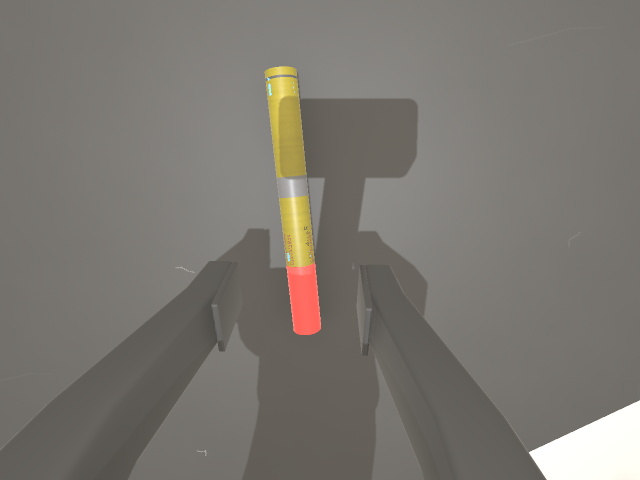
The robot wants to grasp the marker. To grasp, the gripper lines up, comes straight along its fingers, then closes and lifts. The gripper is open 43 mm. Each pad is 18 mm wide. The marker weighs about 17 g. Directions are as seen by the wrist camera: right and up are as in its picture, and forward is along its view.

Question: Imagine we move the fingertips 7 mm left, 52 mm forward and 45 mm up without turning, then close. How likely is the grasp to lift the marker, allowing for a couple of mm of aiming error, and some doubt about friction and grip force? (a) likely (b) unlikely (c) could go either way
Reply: c

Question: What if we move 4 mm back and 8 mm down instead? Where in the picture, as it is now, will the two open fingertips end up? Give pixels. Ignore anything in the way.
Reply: (238, 307) and (359, 310)

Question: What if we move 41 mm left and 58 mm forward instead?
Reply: (189, 269) and (269, 271)

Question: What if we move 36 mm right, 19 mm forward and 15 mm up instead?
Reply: (335, 242) and (437, 244)

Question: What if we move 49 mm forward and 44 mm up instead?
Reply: (263, 184) and (347, 186)

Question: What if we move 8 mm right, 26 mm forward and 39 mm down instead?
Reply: (271, 364) and (368, 367)

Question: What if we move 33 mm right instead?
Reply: (330, 283) and (448, 285)

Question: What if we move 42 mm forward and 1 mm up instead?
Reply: (260, 269) and (348, 271)
